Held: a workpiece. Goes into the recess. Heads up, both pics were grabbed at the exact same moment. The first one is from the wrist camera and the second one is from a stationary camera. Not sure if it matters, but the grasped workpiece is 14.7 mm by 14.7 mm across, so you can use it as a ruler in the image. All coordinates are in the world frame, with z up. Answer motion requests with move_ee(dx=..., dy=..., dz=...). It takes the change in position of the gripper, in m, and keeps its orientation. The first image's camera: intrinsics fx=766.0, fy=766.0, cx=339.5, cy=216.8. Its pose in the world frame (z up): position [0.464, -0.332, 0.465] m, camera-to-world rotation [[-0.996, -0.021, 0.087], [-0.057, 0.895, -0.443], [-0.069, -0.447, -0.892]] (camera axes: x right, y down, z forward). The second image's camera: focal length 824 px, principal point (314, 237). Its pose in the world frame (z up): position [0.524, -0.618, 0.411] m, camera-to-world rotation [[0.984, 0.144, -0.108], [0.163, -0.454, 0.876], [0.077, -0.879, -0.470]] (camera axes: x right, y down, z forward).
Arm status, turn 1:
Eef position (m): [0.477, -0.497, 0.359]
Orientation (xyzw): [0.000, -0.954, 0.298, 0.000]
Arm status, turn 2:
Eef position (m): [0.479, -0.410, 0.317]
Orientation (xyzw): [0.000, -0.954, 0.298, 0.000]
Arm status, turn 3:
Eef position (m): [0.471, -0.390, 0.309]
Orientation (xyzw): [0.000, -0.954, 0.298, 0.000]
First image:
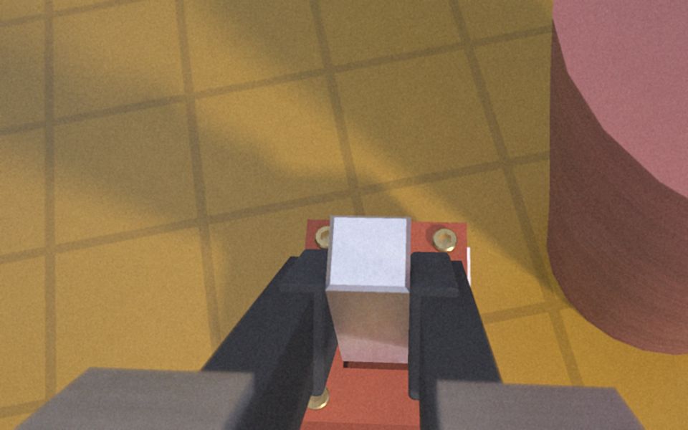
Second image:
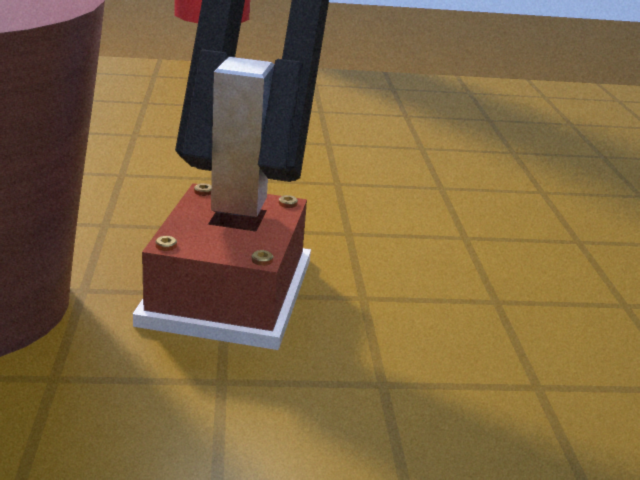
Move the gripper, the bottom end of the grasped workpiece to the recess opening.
move_ee(dx=0.000, dy=0.000, dz=-0.004)

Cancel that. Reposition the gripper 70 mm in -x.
move_ee(dx=-0.070, dy=0.000, dz=0.000)

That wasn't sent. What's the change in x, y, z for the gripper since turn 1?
[-0.006, 0.107, -0.050]

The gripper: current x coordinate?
0.471 m
